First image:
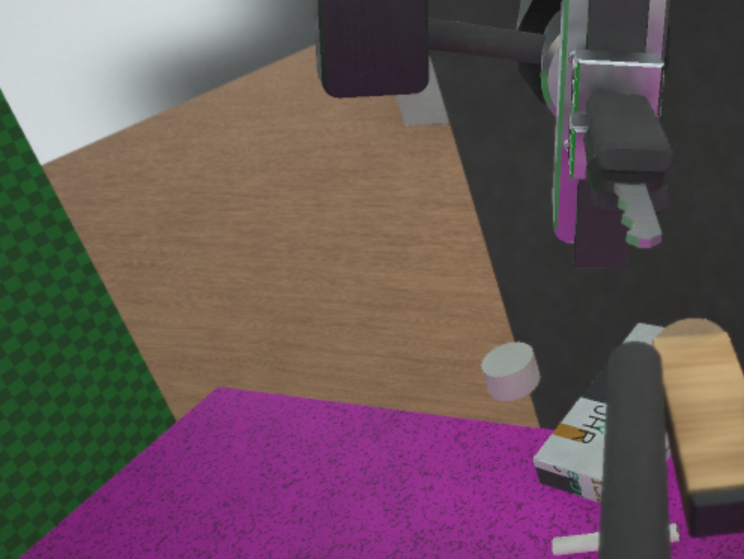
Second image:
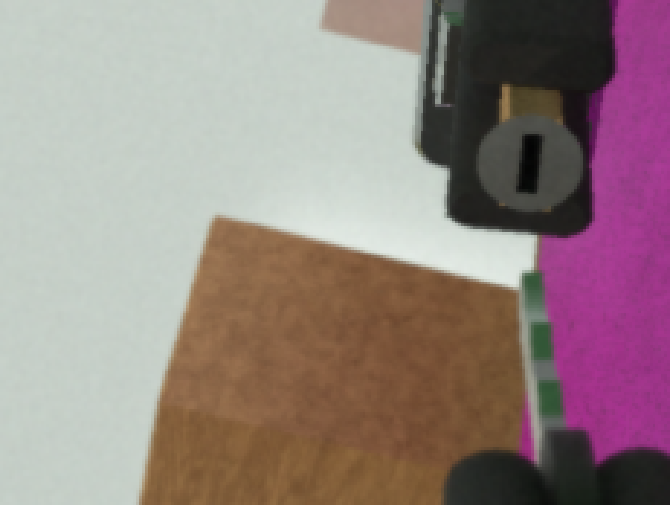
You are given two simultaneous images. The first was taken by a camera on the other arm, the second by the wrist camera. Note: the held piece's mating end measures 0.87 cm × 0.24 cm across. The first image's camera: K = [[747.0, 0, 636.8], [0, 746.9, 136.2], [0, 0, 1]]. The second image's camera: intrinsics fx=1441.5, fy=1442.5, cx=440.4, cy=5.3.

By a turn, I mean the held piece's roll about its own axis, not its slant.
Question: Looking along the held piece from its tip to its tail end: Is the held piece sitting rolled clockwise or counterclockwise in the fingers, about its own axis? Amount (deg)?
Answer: 0 degrees
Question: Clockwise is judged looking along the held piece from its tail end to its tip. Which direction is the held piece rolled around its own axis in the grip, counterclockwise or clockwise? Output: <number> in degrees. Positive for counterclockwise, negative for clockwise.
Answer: 0
